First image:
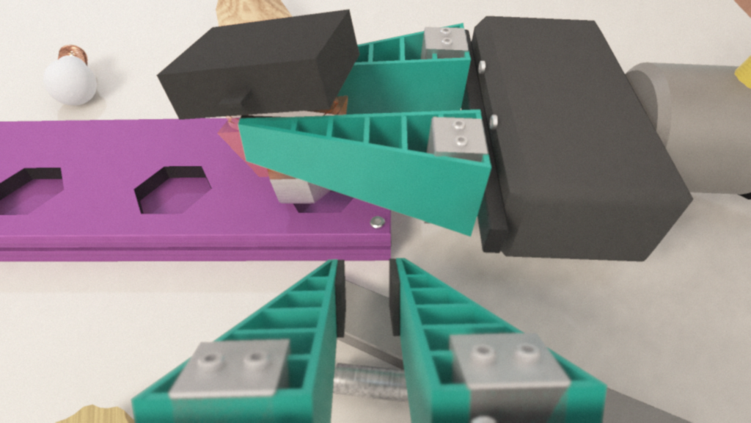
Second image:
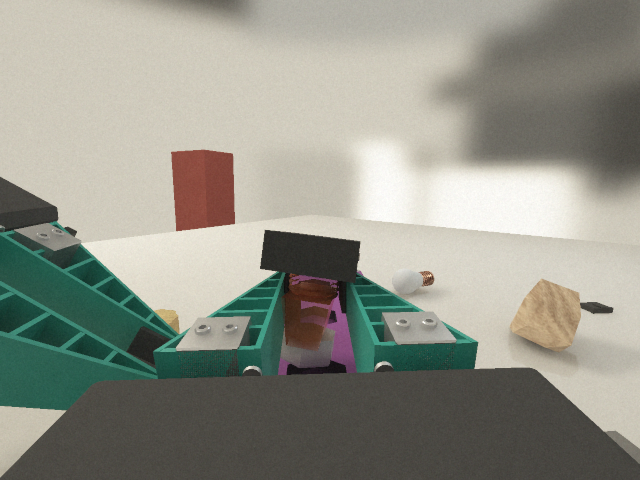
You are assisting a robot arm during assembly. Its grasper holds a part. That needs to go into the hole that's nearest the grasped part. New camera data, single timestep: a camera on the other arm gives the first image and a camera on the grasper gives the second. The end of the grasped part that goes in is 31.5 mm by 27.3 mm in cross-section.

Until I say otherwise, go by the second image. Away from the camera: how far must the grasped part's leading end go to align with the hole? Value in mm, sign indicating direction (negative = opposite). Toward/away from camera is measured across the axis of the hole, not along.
-5.2
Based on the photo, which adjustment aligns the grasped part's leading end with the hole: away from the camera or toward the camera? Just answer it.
Toward
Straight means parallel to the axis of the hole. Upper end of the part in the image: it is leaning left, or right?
right
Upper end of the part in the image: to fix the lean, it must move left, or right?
left
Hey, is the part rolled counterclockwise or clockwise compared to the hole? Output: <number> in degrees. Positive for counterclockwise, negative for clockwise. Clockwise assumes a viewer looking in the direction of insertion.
-10
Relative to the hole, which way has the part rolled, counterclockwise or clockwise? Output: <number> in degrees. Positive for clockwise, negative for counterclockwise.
10
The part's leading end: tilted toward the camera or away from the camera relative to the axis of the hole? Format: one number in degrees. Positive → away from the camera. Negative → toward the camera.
-9
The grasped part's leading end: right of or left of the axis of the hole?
Left
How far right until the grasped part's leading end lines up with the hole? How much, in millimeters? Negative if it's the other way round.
6.3
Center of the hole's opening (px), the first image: (323, 187)
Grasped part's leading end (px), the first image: (307, 183)
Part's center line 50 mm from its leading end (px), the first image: (269, 77)
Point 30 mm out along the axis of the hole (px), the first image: (315, 134)
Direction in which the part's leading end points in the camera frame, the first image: [0.19, 0.75, 0.63]
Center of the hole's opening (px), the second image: (316, 375)
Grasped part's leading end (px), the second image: (305, 355)
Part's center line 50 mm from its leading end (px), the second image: (317, 262)
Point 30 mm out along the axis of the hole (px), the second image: (318, 321)
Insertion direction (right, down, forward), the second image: [-0.03, 0.98, 0.19]
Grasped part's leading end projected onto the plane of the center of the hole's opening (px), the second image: (305, 369)
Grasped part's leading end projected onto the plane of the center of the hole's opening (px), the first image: (310, 197)
